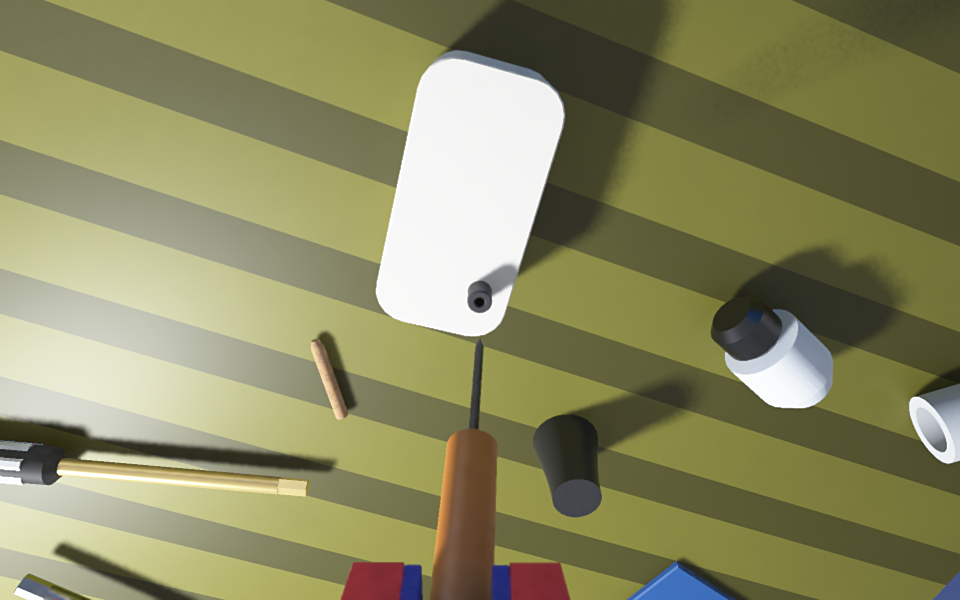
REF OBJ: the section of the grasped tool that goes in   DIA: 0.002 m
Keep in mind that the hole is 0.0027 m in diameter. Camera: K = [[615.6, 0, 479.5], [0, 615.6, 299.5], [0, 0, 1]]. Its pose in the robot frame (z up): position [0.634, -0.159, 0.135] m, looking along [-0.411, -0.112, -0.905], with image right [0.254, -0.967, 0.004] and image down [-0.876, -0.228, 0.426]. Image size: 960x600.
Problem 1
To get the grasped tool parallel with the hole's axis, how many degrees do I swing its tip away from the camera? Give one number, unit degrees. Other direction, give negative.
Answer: 10

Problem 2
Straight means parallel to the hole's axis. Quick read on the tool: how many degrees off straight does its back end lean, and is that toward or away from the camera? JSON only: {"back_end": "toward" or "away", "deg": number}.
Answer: {"back_end": "away", "deg": 10}

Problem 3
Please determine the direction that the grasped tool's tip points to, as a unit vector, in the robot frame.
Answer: [0.18, 0.00, -0.98]

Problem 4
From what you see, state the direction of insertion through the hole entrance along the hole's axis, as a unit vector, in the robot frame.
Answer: [0.00, 0.00, -1.00]

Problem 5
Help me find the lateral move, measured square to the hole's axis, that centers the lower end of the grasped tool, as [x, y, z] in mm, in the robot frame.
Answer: [0.1, 0.0, 0.0]

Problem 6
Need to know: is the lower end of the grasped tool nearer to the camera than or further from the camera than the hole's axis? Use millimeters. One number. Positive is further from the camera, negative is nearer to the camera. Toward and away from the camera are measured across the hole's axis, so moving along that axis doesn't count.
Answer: 0.1

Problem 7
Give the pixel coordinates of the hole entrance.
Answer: (479, 302)

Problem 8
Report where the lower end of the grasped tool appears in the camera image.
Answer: (480, 339)

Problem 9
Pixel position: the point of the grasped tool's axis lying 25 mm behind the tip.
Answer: (474, 418)

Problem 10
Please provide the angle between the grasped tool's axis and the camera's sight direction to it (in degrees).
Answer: 39

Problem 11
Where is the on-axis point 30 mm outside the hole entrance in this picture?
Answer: (480, 363)

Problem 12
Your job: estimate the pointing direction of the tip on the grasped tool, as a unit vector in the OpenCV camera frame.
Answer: [0.04, -0.57, 0.82]

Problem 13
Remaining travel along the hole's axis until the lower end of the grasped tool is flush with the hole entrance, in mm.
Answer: 19.2 mm

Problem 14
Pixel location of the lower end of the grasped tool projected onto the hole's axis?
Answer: (480, 338)
